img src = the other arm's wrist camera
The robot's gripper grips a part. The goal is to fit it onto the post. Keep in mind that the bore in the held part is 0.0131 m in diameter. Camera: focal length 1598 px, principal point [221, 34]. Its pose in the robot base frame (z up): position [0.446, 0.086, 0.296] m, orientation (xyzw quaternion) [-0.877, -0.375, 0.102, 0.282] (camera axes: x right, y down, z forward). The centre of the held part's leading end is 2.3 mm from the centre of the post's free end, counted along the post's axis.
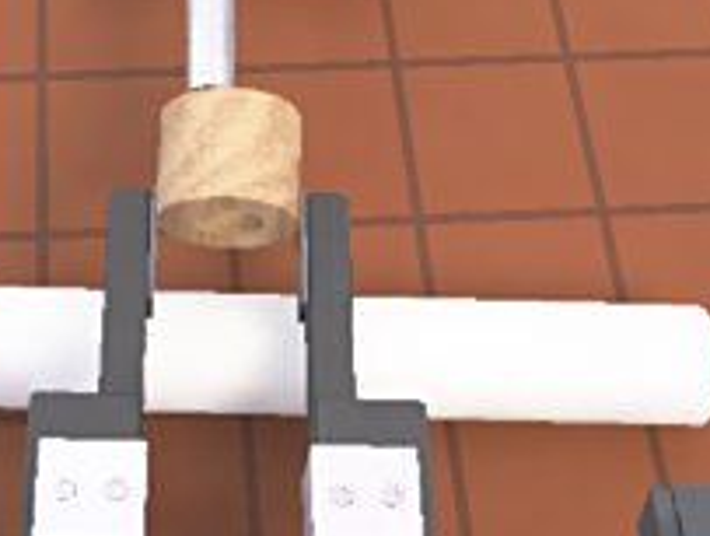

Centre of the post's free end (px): [209, 97]
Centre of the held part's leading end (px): [231, 116]
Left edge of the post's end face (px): [185, 97]
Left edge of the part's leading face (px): [161, 114]
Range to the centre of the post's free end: 29.7 cm
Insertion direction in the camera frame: [0.01, -0.82, 0.57]
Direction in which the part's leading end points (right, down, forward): [0.03, -0.89, 0.46]
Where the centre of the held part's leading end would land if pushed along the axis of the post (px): [231, 106]
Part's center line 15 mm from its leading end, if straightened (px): [230, 187]

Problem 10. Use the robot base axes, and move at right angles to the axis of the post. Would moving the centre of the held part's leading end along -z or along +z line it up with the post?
+z

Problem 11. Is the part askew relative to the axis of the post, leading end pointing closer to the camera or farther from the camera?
Closer

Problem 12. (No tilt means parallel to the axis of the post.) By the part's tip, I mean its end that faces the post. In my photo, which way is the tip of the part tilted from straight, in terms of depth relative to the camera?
Toward the camera

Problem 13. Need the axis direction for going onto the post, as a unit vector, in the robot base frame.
[-0.71, 0.70, 0.00]

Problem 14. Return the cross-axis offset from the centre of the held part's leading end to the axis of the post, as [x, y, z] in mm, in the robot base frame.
[-2.9, -3.0, 2.8]

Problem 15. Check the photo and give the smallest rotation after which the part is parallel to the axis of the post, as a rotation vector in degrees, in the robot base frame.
[-5, -6, 1]

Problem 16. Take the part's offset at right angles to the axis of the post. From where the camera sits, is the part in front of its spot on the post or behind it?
behind

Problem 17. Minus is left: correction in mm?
-4.1 mm
